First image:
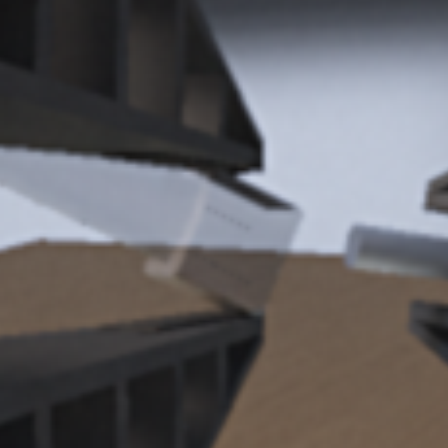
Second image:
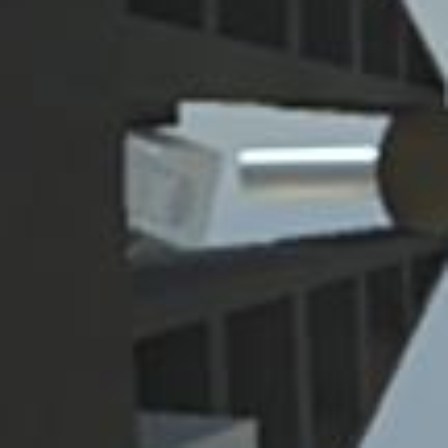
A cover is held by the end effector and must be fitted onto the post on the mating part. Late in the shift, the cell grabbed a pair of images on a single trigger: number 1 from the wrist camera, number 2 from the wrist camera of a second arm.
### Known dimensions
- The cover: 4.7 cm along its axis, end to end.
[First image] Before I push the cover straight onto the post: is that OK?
No. Tilt the cover's tail end 17° toward the bottom of the picture, pivoting on its leading end. Roll it 3° clockwise, as seen from its tail end. Shift the cover 3.5 mm toward the top of the picture. Then guide it straight on.
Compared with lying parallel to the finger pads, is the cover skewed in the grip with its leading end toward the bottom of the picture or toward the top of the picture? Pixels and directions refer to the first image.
Down
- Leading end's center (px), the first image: [264, 262]
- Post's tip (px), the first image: [352, 245]
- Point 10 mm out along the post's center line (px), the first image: [280, 235]
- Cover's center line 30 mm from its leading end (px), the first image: [48, 156]
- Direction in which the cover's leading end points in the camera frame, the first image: [0.79, 0.40, 0.47]
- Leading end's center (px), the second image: [181, 203]
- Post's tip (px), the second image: [250, 174]
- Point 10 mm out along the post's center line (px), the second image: [191, 175]
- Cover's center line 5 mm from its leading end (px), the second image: [155, 192]
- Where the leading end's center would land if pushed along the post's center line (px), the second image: [250, 203]
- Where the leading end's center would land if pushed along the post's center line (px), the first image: [349, 272]
